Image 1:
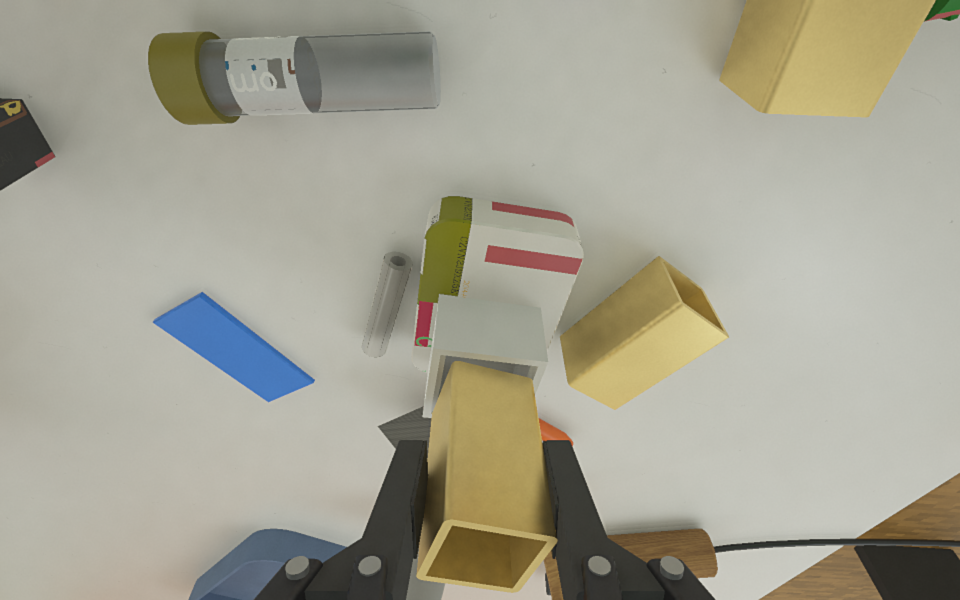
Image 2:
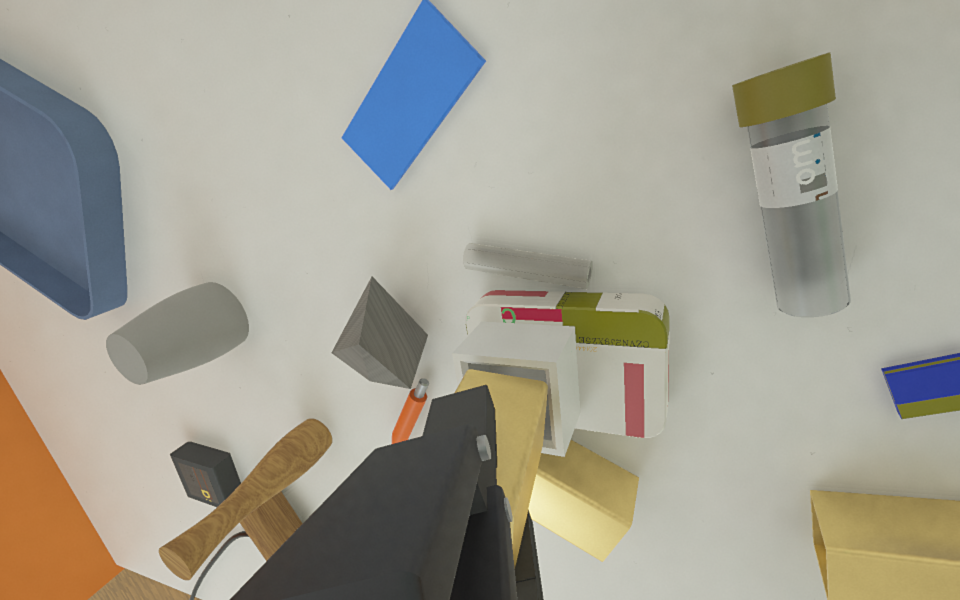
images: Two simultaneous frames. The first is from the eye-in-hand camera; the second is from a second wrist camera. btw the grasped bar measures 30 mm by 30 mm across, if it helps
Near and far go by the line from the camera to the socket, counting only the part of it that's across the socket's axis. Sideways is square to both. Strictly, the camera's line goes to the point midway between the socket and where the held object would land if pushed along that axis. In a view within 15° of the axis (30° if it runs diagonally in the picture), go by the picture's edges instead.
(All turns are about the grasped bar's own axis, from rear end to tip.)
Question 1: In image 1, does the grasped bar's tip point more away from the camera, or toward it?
Away
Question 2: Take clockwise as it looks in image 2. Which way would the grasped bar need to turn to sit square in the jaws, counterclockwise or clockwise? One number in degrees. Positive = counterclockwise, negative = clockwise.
18.8
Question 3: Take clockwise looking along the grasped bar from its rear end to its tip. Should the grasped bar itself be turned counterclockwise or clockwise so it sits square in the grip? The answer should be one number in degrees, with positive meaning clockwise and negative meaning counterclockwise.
-18.8
